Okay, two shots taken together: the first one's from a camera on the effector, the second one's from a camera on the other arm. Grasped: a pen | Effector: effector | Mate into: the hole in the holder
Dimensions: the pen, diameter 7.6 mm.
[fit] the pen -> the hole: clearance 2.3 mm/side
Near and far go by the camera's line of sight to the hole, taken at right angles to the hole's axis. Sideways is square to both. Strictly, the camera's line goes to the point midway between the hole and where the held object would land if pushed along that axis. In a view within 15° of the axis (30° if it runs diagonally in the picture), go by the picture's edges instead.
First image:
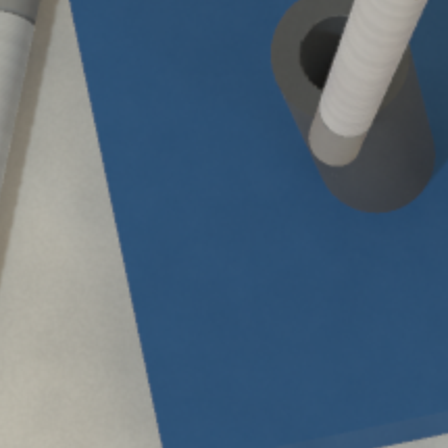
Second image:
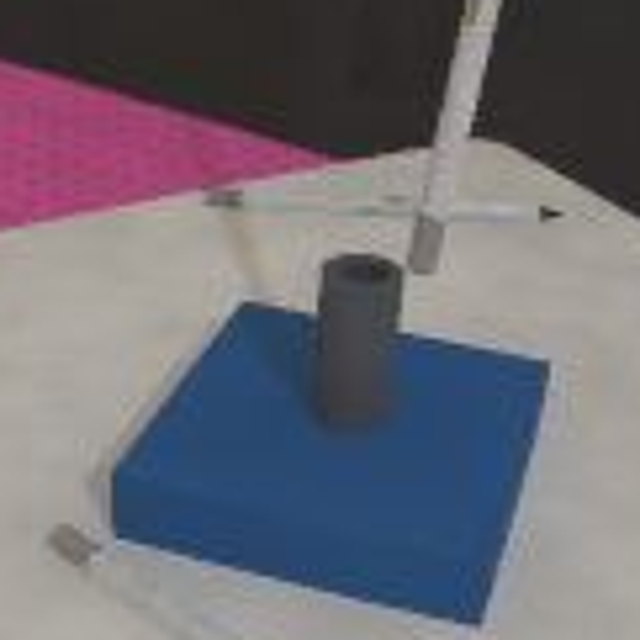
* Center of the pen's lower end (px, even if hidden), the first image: (333, 142)
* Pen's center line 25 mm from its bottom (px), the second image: (443, 172)
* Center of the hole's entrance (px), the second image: (362, 272)
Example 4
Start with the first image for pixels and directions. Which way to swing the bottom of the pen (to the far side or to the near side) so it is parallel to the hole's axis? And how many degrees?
Near side, 7.5°
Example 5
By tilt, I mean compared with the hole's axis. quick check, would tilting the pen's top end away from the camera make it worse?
no
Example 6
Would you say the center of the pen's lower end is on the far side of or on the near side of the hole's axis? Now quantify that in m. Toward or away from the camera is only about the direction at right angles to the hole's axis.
Near side, 0.0142 m
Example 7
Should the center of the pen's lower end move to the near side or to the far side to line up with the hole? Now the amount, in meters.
Far side, 0.0142 m
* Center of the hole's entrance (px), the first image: (340, 54)
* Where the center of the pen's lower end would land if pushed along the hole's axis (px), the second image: (417, 289)
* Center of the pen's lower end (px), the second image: (419, 272)
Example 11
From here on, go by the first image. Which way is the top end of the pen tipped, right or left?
It's tipped right.
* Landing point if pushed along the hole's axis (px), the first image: (338, 154)
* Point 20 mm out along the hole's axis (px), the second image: (368, 199)
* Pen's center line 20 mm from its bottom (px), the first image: (352, 95)
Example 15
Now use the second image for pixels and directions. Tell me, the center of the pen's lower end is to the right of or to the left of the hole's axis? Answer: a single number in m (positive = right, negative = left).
0.0140
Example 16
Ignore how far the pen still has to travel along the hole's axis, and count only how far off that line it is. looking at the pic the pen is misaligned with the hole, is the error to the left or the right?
to the right
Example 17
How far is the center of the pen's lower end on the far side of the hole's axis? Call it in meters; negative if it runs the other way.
-0.0063
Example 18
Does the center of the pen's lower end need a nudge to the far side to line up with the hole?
Yes
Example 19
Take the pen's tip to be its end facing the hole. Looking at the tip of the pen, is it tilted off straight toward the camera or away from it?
Toward
